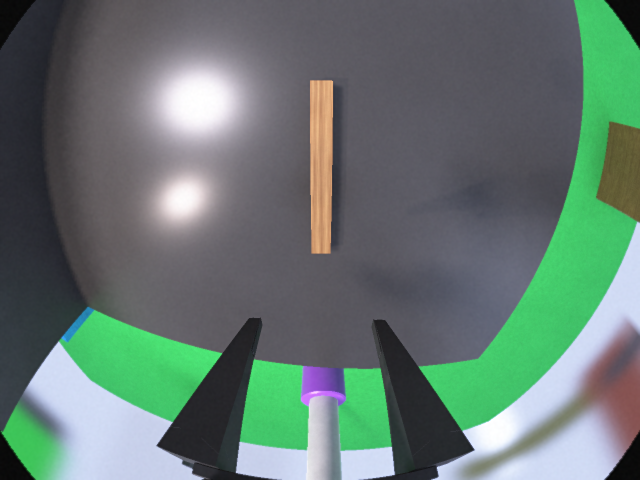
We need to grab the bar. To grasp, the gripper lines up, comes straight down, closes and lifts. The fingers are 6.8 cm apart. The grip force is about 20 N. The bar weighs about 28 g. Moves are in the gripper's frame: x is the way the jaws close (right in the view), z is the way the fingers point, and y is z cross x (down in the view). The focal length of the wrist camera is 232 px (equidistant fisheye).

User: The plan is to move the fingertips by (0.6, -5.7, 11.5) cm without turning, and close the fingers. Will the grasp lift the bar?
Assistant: Yes.

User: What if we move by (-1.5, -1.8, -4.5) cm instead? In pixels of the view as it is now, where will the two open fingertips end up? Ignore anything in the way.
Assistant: (207, 360) and (362, 370)

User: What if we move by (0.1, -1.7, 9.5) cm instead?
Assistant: (282, 231) and (356, 232)

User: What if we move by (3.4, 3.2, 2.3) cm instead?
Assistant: (317, 330) and (402, 327)

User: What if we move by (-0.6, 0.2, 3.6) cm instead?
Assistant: (263, 287) and (355, 289)

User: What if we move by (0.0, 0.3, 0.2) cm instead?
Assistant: (263, 322) and (370, 323)

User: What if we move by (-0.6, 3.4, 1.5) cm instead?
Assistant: (263, 337) and (353, 339)

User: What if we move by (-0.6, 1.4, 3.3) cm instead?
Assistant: (265, 303) and (354, 305)

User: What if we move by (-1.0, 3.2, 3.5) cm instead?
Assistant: (262, 317) and (346, 319)
